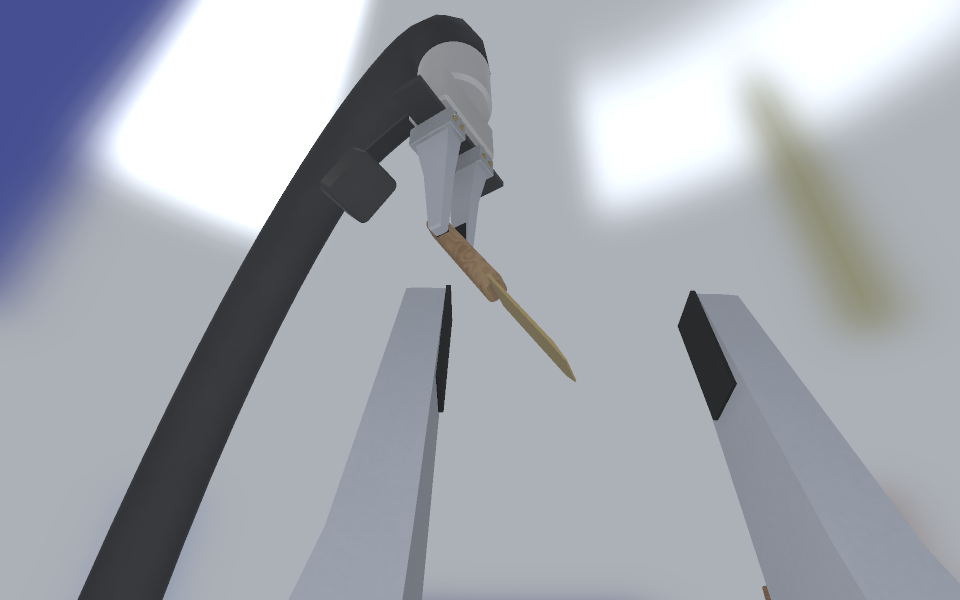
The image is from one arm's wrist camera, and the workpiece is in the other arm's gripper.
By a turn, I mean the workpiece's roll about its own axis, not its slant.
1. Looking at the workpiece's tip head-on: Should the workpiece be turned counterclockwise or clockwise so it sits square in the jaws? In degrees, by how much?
counterclockwise, 12°
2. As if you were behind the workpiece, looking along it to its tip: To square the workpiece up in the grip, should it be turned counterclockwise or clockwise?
clockwise
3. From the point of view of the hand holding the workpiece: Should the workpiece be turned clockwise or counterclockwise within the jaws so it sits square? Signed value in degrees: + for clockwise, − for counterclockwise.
12
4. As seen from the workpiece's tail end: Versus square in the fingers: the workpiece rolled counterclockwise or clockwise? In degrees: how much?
counterclockwise, 12°
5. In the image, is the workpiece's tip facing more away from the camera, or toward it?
toward
